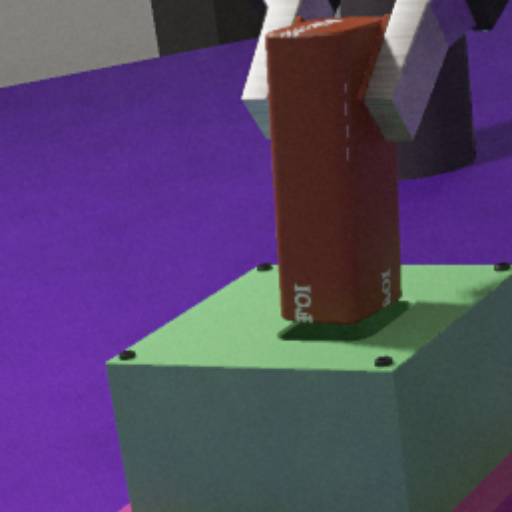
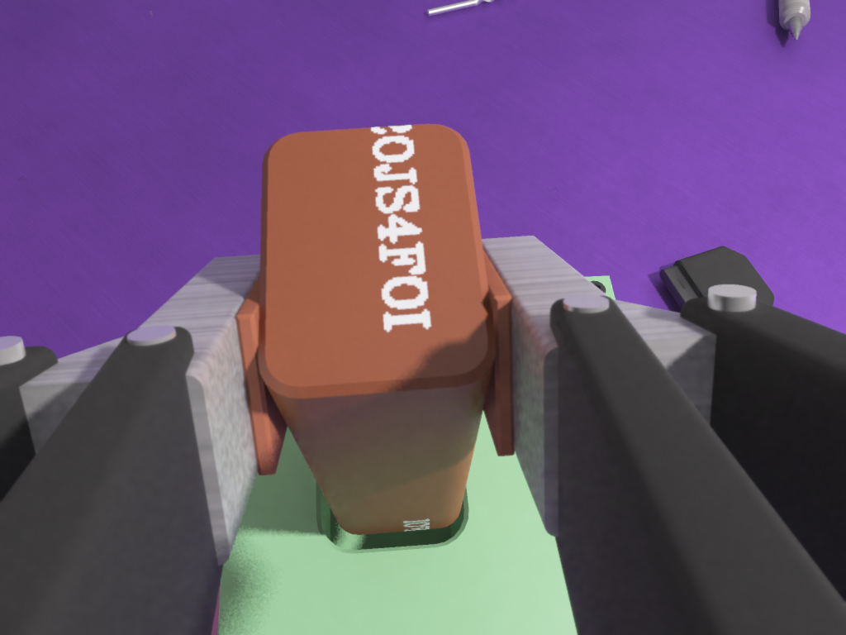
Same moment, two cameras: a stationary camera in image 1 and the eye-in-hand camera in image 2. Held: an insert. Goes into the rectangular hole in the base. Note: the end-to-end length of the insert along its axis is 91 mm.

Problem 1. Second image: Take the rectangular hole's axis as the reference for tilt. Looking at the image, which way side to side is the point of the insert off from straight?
Right

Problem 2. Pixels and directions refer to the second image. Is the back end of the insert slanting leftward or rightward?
It slants leftward.

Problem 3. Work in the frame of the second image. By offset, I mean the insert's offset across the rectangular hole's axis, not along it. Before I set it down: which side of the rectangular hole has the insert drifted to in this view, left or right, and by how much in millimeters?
Right, 1 millimeter

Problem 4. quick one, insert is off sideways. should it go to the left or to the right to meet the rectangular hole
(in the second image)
to the left

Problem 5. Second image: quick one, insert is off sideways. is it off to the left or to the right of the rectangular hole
to the right

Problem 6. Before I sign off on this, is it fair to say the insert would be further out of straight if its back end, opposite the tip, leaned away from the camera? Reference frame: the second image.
No
